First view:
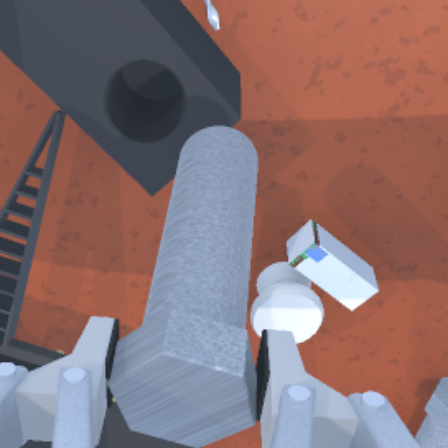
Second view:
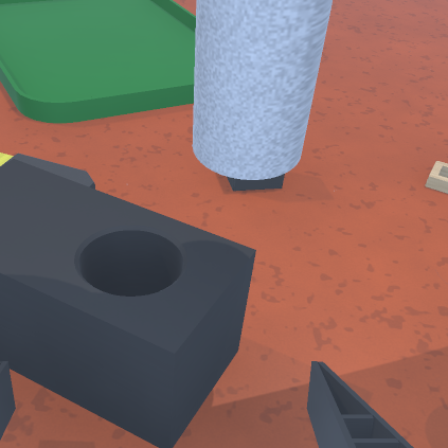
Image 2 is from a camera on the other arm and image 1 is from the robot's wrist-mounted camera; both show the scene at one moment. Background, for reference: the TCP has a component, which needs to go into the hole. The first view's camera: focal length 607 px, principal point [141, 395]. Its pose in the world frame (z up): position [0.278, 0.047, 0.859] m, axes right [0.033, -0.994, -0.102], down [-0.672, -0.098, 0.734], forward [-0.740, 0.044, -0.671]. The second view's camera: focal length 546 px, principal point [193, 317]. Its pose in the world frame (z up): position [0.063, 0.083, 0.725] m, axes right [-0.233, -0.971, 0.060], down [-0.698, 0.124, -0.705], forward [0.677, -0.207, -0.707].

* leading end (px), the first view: [218, 163]
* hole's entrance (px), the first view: [145, 105]
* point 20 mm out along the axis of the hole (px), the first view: [139, 128]
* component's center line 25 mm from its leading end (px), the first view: [211, 207]
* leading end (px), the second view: [246, 146]
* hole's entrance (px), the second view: [131, 258]
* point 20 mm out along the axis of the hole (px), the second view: [130, 196]
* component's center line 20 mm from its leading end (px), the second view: [256, 65]
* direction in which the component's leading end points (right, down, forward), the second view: [-0.03, 0.64, 0.77]
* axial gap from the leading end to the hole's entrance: 33.7 mm
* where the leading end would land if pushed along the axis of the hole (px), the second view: [231, 255]
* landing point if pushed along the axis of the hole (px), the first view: [219, 120]

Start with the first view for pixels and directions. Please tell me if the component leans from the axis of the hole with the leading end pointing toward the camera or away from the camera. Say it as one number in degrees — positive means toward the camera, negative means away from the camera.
5

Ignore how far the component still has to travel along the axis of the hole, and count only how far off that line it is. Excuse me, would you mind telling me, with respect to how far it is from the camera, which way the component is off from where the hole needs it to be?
Too far from the camera

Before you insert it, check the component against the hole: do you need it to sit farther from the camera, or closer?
Closer

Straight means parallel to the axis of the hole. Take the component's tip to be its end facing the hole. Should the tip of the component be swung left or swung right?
It should be swung left.

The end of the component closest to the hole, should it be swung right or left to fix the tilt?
It should be swung left.

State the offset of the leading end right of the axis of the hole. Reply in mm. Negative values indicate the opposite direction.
28.5

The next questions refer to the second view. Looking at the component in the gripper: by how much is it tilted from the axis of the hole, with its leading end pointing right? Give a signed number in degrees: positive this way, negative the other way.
2
